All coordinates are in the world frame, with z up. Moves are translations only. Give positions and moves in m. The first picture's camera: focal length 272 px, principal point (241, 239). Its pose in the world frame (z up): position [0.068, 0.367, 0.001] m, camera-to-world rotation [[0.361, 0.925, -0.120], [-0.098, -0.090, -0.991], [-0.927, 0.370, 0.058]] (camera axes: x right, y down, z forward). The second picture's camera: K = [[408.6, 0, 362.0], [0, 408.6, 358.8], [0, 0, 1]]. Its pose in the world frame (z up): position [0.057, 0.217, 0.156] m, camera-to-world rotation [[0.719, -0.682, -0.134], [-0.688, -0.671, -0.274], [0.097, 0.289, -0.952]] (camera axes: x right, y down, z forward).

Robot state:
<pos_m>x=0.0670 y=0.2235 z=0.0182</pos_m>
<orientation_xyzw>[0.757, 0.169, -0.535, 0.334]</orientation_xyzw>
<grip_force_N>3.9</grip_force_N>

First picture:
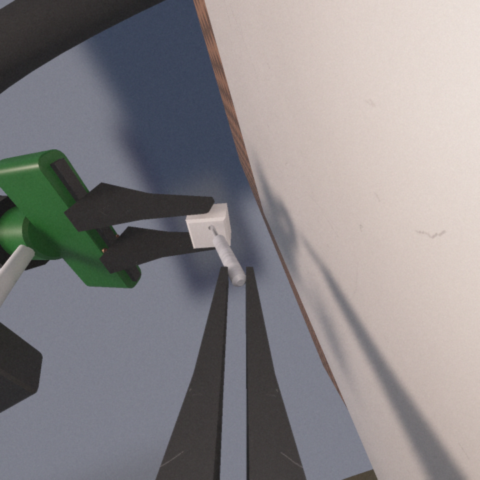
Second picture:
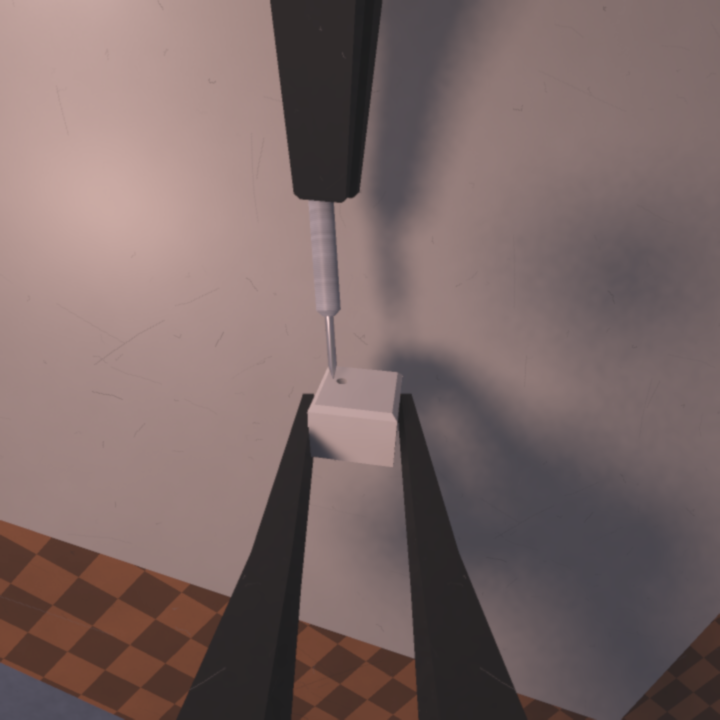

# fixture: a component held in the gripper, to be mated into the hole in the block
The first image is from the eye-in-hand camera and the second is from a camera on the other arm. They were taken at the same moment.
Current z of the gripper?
0.0182

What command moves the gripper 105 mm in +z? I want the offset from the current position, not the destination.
x=0.0000 y=0.0000 z=0.1050

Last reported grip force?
3.9 N

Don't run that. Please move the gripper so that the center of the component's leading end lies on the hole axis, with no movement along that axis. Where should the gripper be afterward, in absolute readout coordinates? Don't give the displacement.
x=0.0689 y=0.2213 z=0.0194
